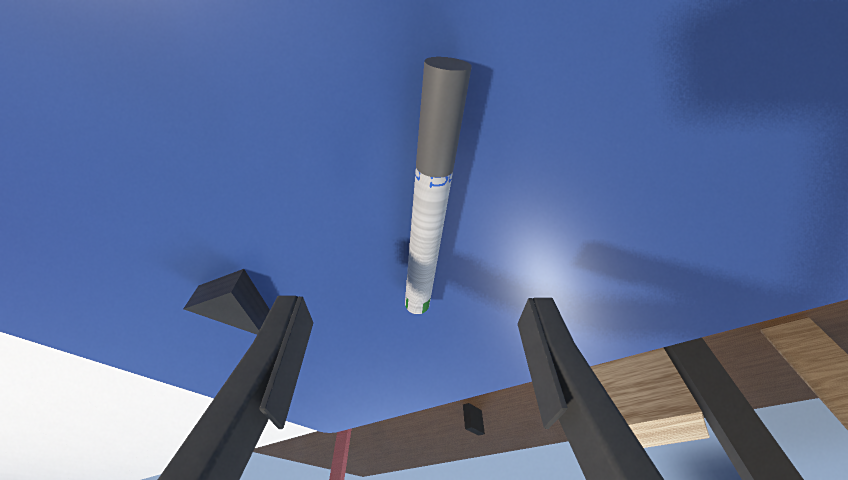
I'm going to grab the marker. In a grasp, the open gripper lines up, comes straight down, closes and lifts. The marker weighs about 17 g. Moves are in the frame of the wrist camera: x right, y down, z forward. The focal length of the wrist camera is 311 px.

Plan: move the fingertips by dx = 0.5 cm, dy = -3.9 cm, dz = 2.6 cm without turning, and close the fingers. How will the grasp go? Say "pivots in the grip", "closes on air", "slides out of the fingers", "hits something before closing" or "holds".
holds
